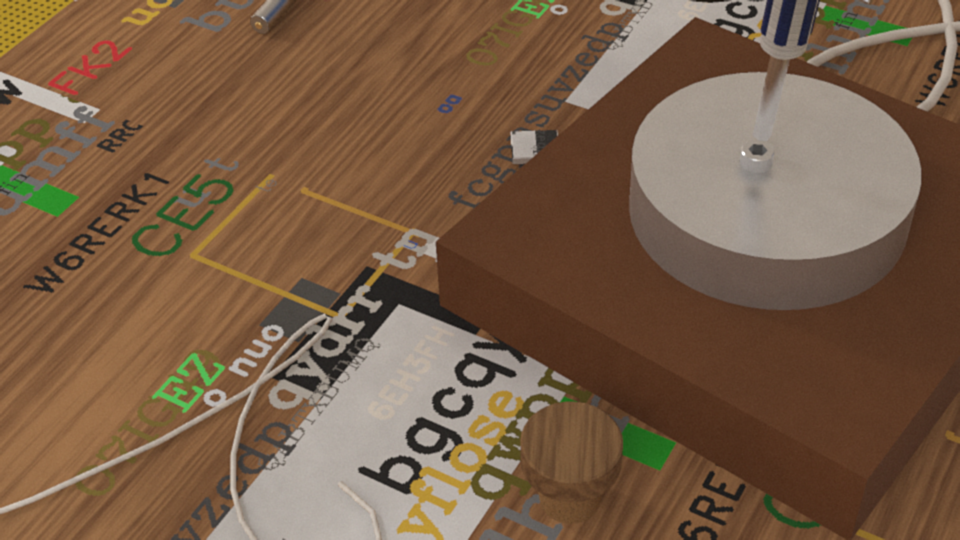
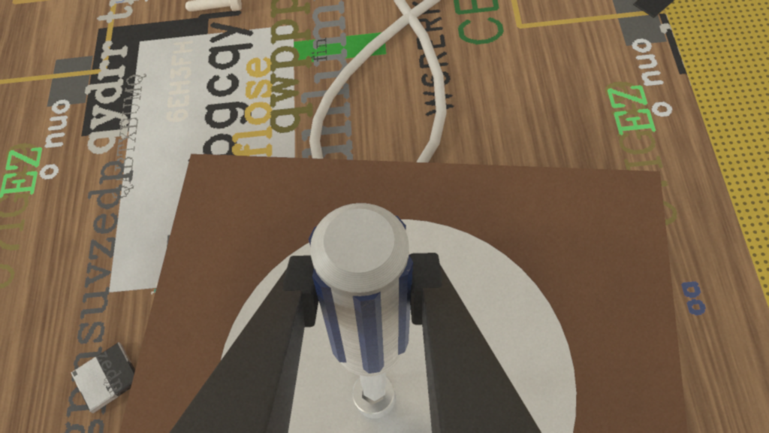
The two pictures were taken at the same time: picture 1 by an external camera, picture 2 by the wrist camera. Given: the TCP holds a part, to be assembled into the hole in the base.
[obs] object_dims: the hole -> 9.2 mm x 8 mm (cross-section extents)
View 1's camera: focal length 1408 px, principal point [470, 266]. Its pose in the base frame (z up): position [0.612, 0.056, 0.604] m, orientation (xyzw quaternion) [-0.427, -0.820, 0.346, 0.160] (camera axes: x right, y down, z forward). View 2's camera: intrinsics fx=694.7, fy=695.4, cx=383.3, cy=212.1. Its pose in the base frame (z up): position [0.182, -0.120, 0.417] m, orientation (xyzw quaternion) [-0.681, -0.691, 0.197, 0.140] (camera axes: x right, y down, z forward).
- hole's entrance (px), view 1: [757, 149]
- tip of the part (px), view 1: [761, 136]
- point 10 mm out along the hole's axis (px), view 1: [760, 133]
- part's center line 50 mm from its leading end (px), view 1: [781, 51]
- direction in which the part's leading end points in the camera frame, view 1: [-0.03, 0.69, 0.73]
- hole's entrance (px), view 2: [373, 392]
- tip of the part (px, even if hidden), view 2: [374, 389]
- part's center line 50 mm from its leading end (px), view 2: [369, 345]
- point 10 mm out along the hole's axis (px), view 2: [370, 385]
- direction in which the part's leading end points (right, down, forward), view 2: [0.01, 0.48, 0.88]
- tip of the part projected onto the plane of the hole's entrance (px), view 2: [376, 395]
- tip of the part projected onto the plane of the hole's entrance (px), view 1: [759, 152]
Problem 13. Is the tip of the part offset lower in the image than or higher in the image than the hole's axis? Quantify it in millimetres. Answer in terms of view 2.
lower, 1 mm
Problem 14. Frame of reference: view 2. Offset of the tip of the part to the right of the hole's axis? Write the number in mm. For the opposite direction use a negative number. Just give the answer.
1
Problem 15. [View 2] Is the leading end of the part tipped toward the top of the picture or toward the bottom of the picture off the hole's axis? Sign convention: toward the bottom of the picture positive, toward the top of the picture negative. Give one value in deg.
1
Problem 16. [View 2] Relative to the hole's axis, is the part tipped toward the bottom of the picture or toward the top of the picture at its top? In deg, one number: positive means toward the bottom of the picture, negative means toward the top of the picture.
-1
